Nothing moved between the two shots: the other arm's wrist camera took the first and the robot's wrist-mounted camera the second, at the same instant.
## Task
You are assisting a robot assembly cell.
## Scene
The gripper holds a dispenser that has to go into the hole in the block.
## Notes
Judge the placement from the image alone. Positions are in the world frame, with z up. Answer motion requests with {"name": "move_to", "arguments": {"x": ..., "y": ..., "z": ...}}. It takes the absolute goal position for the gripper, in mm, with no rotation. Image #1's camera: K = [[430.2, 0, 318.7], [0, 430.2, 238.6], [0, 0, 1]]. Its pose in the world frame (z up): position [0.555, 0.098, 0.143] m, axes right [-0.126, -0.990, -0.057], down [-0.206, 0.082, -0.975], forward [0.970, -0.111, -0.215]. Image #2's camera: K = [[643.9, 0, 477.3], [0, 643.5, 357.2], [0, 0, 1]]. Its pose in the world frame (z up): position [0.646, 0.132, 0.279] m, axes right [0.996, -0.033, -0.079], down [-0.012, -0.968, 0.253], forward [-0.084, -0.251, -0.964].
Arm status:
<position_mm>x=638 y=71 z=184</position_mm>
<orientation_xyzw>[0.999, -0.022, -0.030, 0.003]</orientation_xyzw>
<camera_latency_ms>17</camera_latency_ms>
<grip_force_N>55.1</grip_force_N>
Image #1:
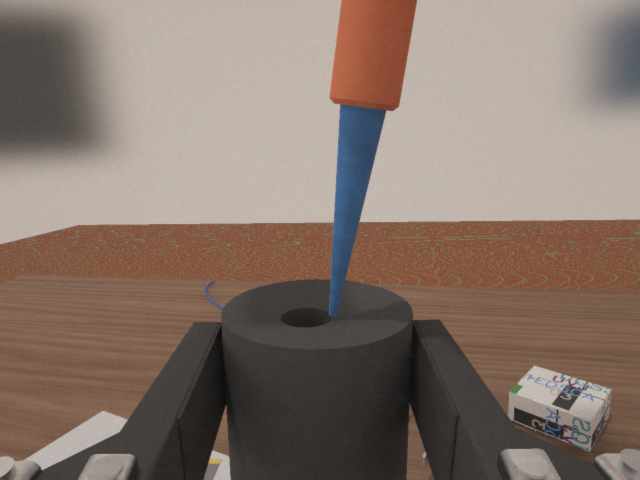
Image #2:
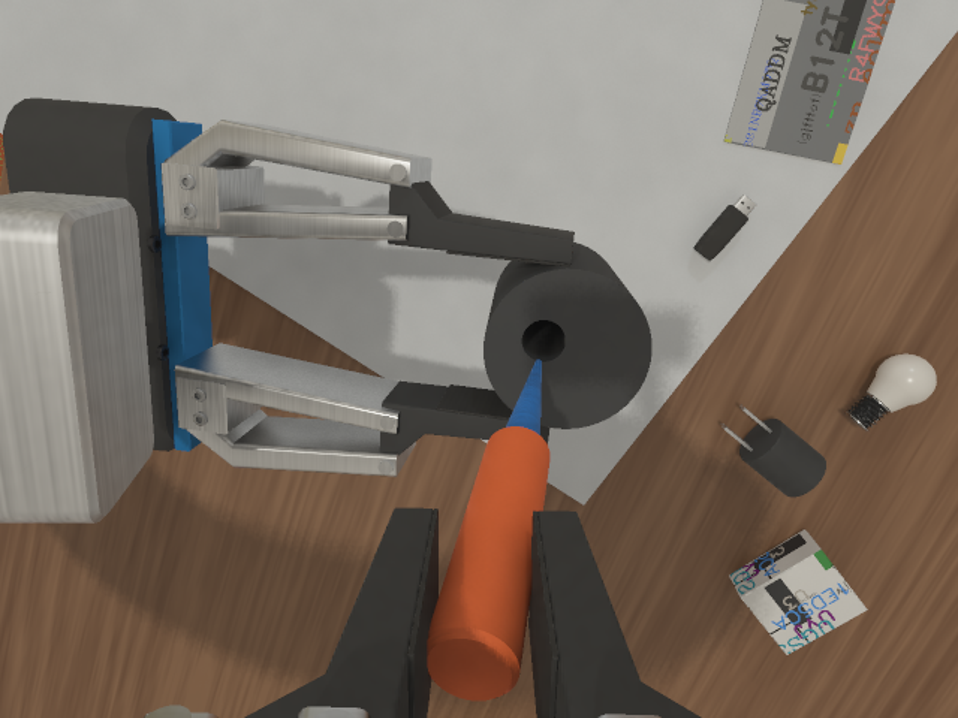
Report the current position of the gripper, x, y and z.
x=638 y=71 z=184

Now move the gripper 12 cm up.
{"name": "move_to", "arguments": {"x": 638, "y": 71, "z": 304}}

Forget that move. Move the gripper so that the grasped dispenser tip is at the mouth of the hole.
{"name": "move_to", "arguments": {"x": 639, "y": 77, "z": 183}}
